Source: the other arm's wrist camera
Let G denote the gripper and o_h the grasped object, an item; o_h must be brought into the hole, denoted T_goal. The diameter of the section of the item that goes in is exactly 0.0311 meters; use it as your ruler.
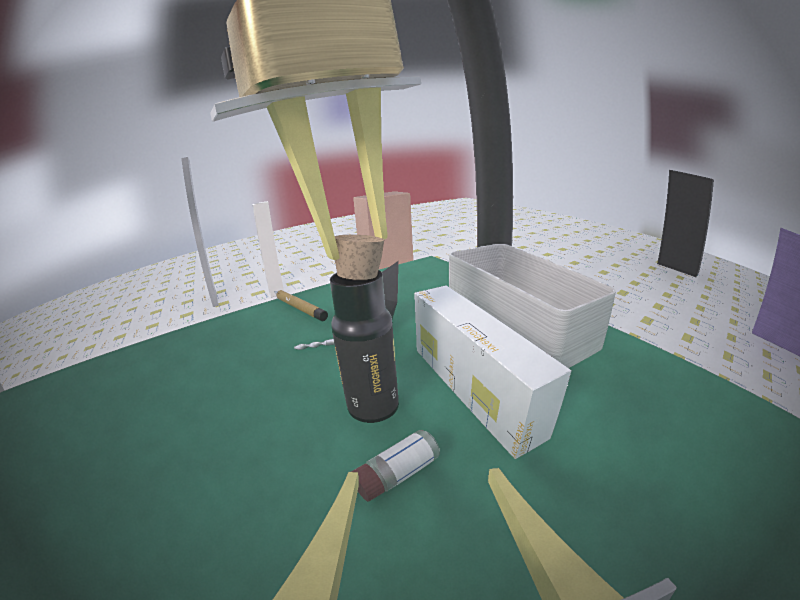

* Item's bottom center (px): (356, 274)
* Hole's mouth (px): (355, 275)
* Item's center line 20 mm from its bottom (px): (358, 244)
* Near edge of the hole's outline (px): (356, 284)
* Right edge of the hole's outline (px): (379, 273)
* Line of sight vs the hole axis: 70°
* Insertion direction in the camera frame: [0.06, 0.90, 0.42]
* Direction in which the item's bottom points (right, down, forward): [-0.08, 0.94, 0.32]
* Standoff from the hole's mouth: 3 mm
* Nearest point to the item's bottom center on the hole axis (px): (355, 272)
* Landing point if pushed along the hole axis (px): (357, 277)
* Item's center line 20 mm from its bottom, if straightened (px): (353, 245)
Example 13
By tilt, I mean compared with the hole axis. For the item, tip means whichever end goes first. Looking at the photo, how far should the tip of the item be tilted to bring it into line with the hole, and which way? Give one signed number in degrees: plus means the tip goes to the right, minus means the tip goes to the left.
9°
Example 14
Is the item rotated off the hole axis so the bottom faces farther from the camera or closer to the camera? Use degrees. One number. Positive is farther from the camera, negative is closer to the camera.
-5
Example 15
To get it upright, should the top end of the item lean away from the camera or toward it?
toward
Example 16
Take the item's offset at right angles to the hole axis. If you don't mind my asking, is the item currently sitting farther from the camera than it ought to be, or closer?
closer
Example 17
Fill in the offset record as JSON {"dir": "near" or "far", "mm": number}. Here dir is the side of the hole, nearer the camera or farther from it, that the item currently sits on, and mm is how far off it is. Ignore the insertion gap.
{"dir": "near", "mm": 4}
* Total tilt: 10°
